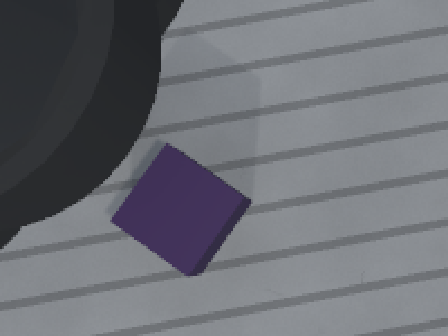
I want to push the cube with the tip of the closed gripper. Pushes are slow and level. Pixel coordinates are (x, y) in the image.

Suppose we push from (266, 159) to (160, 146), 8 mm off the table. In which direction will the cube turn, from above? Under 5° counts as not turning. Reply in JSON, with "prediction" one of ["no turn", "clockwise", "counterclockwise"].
{"prediction": "counterclockwise"}
